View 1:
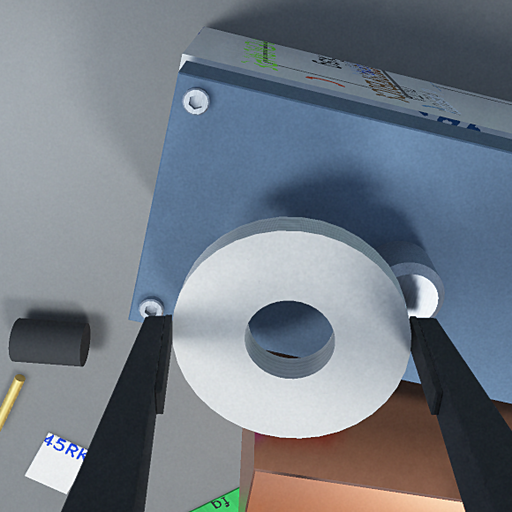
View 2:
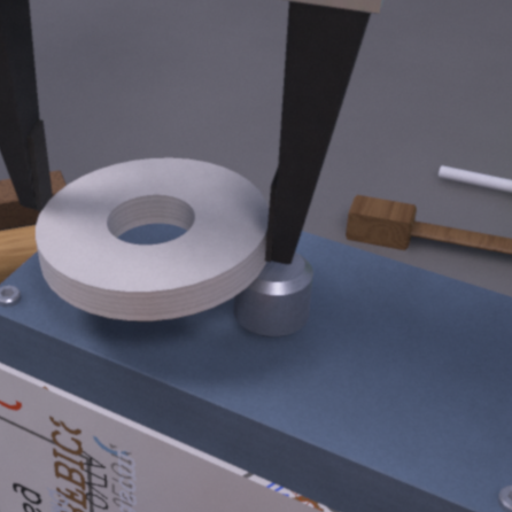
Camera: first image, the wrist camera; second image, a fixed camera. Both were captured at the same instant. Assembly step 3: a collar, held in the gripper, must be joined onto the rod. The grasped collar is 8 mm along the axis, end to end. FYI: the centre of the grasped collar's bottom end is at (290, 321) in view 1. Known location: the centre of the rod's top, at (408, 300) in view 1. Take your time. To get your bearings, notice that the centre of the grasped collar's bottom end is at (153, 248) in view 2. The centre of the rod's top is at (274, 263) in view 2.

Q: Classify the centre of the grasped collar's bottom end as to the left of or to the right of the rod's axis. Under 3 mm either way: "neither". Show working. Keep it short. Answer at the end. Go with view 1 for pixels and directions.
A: Leading end at (290, 321), rod at (408, 300)
Gap along the axis ≈ 2.0 mm
Pushed straight on, it lands at (290, 316)
Its miss has a component of 118.7 px to the left
Scale that way ≈ 4.33 px/mm
Offset = 118.7 / 4.33 = 27.4 mm
Answer: left
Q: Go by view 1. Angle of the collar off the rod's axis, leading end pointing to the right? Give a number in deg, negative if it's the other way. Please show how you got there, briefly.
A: Leading end at (290, 321)
10 mm back along its center line: (289, 345)
If it were straight, that would be at (292, 345)
The difference has a component of 3.3 px to the left
At about 4.59 px/mm, that's 3.3 / 4.59 = 0.7 mm
Its tail end leans asin(0.7 / 10) = 4° that way, so its leading end points to the right
Answer: +4
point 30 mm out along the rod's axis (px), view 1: (440, 378)
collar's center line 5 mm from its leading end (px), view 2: (151, 230)
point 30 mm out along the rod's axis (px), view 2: (283, 150)
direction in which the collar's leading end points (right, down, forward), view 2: [0.12, 0.80, 0.59]
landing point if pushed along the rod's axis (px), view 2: (153, 255)
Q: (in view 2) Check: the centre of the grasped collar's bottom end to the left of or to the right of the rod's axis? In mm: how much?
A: 27.4 mm left
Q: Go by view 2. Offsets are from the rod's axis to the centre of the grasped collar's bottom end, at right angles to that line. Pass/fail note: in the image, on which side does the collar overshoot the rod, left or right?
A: Left
